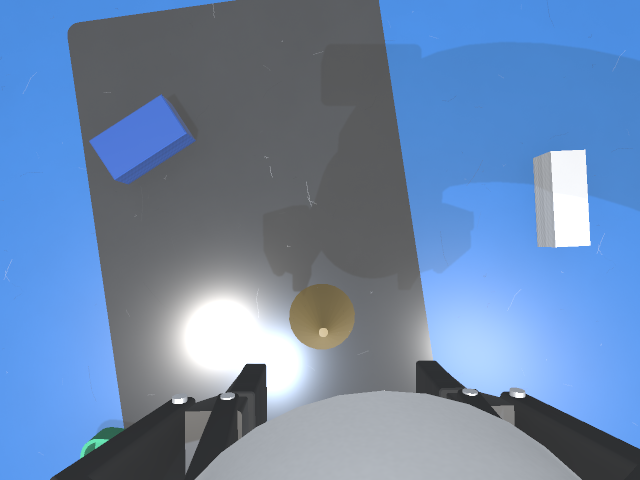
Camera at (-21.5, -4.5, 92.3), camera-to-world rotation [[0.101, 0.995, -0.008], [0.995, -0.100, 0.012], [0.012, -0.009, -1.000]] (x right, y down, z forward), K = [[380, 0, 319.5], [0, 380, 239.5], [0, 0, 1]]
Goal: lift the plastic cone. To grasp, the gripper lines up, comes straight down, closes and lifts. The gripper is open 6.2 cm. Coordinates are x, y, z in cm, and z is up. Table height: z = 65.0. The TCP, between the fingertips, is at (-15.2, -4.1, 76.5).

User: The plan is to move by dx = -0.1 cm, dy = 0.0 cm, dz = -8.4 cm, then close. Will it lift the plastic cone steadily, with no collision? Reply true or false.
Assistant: true

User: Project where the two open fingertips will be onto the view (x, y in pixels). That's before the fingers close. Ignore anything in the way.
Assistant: (283, 339) and (380, 338)

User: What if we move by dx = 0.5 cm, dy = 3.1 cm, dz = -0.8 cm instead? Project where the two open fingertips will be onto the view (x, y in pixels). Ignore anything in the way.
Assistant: (340, 388) and (482, 386)

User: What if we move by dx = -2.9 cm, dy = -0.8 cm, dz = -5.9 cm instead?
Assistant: (260, 302) and (368, 300)

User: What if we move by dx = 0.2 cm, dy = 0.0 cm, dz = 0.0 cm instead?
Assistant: (267, 396) and (416, 393)

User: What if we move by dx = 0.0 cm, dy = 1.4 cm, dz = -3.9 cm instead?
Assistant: (303, 359) and (423, 357)

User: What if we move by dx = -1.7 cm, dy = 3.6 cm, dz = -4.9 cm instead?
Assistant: (341, 318) and (454, 316)

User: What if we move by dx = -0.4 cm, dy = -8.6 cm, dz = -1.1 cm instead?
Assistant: (74, 395) and (215, 392)

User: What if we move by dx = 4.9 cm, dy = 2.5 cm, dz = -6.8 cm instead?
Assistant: (331, 425) and (436, 423)

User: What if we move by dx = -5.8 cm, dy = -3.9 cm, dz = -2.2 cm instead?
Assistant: (179, 260) and (310, 258)
